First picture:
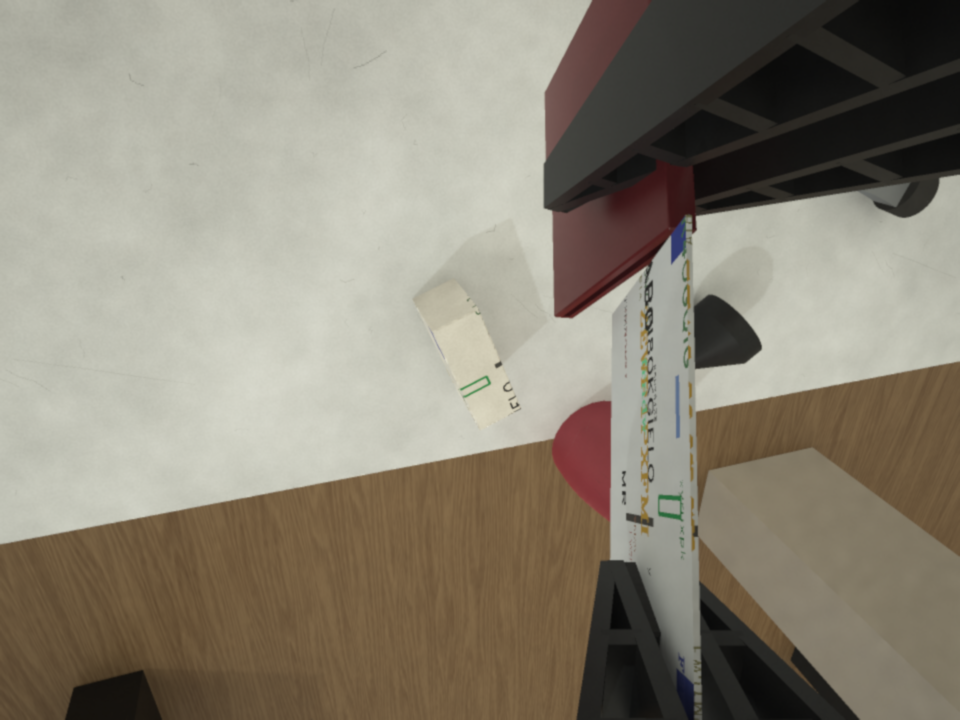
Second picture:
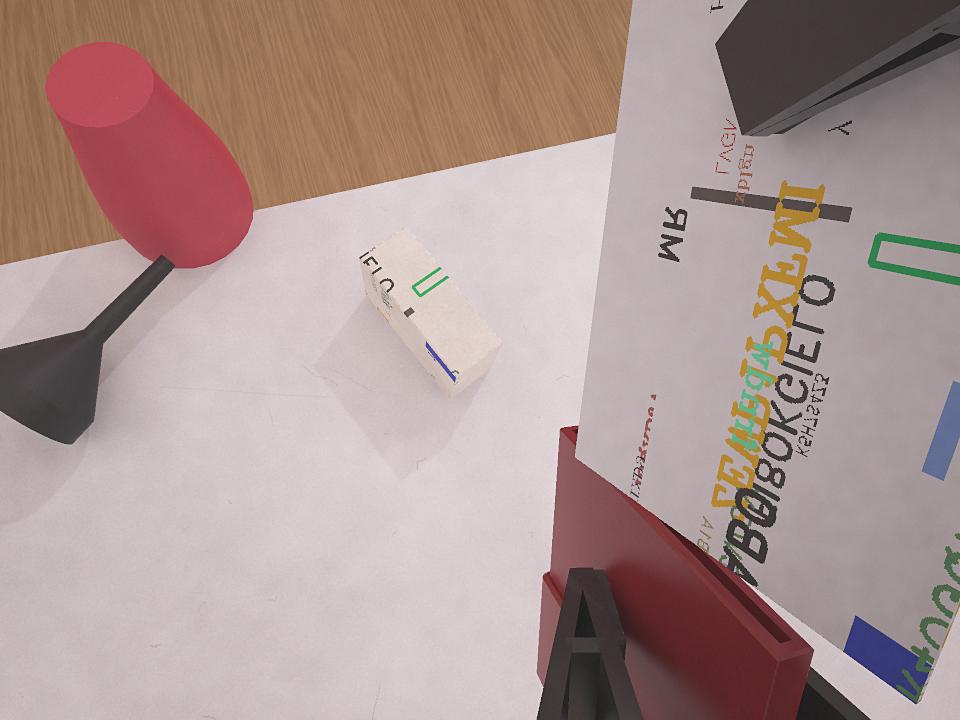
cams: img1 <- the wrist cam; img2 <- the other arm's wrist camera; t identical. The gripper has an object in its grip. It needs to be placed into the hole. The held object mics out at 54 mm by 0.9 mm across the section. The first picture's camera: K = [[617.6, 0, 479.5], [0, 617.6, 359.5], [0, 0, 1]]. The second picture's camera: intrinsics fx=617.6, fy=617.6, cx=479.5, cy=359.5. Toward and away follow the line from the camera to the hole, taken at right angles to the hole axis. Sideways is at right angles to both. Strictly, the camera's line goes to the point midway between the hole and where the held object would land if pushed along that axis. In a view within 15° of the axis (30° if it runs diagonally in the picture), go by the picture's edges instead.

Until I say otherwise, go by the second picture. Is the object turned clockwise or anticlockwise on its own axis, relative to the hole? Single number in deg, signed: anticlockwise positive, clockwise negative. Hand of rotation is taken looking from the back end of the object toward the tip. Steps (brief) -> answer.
Across its tip, its midline runs from (581, 461) to (903, 693)
Matched to the hole, that would run from (609, 456) to (866, 711)
So it's rolled about 13° anticlockwise
=> 13
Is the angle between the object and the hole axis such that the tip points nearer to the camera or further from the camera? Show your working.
Tip at (702, 548)
50 mm back along its center line: (789, 157)
If it were straight, that would be at (771, 157)
The difference has a component of 0.9 px further from the camera
At about 0.69 px/mm, that's 0.9 / 0.69 = 1.3 mm
Its back end leans asin(1.3 / 50) = 1° that way, so its tip points nearer to the camera
=> Nearer
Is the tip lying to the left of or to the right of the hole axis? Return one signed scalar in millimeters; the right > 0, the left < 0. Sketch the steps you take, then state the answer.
Tip at (702, 548), hole at (654, 508)
Gap along the axis ≈ 2.2 mm
Pushed straight in, it lands at (700, 562)
Its miss has a component of 54.2 px to the right
Scale that way ≈ 7.34 px/mm
Offset = 54.2 / 7.34 = 7.4 mm
=> 7.4
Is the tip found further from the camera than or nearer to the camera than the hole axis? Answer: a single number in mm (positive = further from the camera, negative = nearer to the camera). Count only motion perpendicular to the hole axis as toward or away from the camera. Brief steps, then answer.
The second picture: tip at (702, 548), hole at (654, 508)
The first picture: tip at (642, 275), hole at (610, 283)
Let g be the gap along the axis, d the offset away from the second picture's camera, and s the offset to the right in the second picture
s ≈ 7.4 mm
In the second picture it looks -4.0 mm out along the axis: 0.84 g + 0.54 d - 0.02 s = -4.0
In the first picture it looks 6.1 mm across the axis (right is positive): -0.89 d - 0.45 s = 6.1
Solving: g = 2.2 mm, d = -10.6 mm
=> -10.6
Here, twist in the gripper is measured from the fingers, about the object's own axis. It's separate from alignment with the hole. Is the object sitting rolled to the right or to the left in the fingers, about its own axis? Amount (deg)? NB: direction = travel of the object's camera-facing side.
0 degrees
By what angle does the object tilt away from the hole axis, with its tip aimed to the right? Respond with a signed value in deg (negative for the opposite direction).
-2
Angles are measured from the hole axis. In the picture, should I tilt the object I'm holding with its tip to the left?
No
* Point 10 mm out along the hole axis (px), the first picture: (612, 330)
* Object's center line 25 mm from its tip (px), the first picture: (643, 405)
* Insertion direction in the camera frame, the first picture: [0.01, -0.98, 0.19]
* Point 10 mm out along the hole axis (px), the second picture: (661, 451)
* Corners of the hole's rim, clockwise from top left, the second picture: (573, 431), (581, 430), (788, 635), (775, 639)
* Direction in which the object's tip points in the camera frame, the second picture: [-0.06, 0.94, 0.35]
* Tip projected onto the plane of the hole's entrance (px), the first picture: (642, 264)
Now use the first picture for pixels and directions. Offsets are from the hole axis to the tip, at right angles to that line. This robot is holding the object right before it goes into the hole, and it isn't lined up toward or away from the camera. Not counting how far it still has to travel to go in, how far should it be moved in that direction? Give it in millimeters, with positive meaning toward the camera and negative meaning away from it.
-11.1 mm
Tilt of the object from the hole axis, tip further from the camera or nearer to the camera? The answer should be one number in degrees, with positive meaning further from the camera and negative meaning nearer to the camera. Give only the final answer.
1
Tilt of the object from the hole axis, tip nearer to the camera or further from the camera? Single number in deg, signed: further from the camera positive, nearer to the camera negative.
1
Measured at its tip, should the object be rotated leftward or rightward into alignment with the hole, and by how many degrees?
Leftward, 2°
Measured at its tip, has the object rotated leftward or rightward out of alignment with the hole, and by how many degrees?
Rightward, 2°
